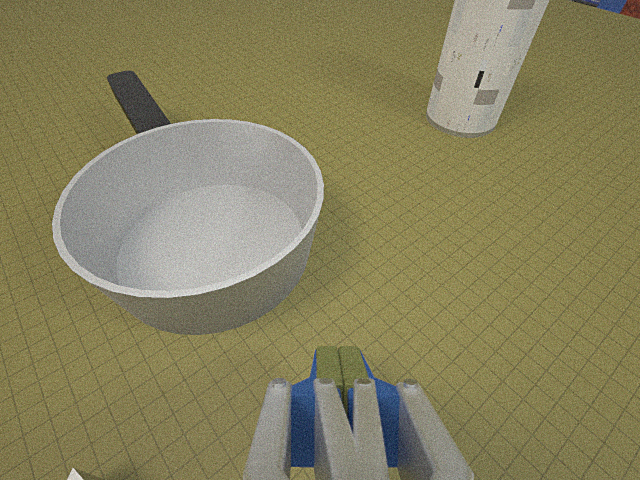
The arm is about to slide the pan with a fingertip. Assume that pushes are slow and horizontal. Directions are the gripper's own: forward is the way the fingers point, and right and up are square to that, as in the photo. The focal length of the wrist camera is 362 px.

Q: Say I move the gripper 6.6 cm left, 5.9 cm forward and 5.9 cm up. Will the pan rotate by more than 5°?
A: No

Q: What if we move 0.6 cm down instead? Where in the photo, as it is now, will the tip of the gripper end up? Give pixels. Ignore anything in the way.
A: [337, 388]

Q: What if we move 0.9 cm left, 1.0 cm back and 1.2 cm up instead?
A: [317, 357]
